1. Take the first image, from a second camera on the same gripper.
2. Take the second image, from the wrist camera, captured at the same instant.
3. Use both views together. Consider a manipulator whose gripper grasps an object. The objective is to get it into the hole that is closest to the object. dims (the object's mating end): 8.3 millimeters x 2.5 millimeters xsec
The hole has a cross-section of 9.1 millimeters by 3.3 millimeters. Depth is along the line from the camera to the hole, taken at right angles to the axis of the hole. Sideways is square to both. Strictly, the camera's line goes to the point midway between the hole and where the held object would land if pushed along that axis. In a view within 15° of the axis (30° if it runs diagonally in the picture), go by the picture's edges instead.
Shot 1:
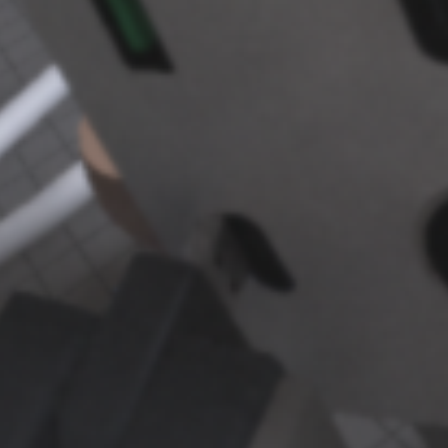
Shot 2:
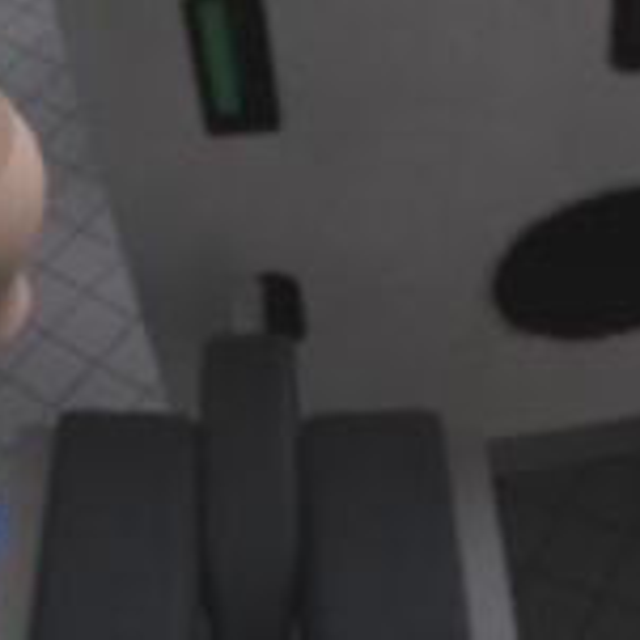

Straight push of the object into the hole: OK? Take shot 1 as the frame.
Not yet. Tilt the object's rear end 3° left and 3° to the near side, pivoting on its tip. Twist it 7° counterclockwise, as seen from its rear end. Shift the object 0.27 cm right. Then guide it straight in.

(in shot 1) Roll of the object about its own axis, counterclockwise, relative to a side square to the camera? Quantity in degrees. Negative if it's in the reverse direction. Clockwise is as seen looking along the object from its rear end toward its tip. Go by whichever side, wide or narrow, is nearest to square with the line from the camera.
35
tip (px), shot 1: [227, 240]
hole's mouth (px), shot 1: [257, 253]
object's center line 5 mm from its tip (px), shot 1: [206, 287]
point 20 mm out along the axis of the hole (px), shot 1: [168, 443]
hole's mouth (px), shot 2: [275, 310]
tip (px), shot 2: [246, 303]
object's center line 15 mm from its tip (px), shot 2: [249, 474]
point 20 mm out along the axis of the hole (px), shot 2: [281, 534]
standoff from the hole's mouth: 0.04 cm
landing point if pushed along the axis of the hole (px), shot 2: [246, 299]
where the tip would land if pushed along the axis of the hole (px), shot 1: [229, 237]
